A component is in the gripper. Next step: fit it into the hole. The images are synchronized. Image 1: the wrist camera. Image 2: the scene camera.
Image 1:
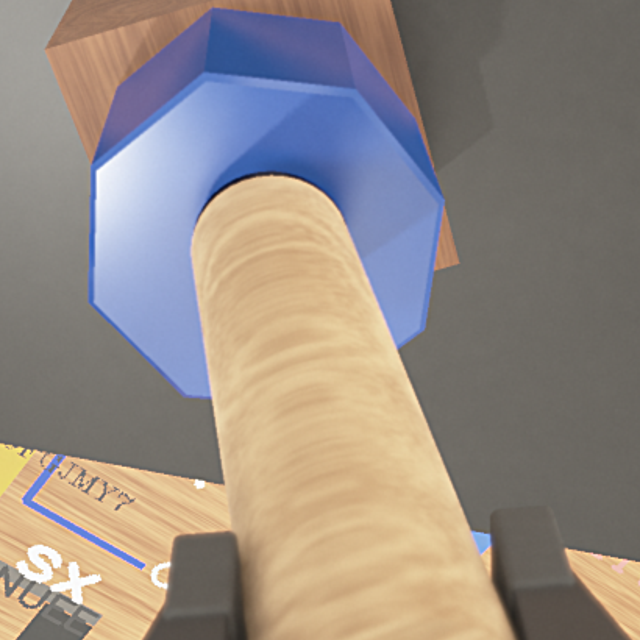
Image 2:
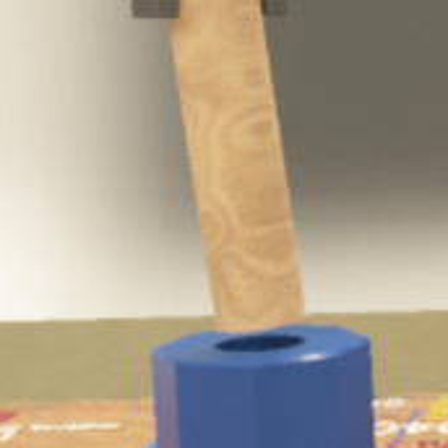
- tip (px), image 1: [271, 251]
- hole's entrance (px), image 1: [271, 246]
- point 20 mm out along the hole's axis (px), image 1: [272, 291]
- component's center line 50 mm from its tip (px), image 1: [309, 392]
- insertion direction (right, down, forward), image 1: [-0.11, -0.49, 0.86]
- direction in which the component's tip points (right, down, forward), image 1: [-0.21, -0.51, 0.84]
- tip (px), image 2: [261, 321]
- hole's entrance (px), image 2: [259, 343]
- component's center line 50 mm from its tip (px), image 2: [236, 158]
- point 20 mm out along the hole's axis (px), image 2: [256, 277]
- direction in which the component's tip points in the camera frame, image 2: [0.14, 0.99, 0.09]
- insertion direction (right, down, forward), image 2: [0.04, 1.00, 0.06]
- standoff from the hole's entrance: 6.9 mm
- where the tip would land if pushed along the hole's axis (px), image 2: [262, 344]
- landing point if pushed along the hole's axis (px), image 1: [270, 236]

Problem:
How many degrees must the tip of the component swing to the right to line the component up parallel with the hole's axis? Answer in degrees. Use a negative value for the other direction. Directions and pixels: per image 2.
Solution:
-5.8

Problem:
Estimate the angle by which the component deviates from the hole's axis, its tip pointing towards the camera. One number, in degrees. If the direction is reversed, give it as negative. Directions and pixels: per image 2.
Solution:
-0.9

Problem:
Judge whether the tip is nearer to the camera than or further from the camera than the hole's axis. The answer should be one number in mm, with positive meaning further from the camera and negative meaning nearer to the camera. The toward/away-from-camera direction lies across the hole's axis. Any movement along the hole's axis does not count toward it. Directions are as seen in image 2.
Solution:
-1.6

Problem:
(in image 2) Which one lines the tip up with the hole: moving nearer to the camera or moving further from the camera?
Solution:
further

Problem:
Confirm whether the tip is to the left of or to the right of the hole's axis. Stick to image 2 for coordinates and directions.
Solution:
right

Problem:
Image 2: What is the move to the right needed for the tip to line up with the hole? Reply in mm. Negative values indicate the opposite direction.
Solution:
-0.8

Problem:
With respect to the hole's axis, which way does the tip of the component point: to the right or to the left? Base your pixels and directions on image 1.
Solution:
left

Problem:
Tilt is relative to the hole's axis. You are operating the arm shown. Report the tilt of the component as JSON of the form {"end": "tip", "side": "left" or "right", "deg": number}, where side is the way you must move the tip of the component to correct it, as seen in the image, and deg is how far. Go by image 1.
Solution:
{"end": "tip", "side": "right", "deg": 5.6}
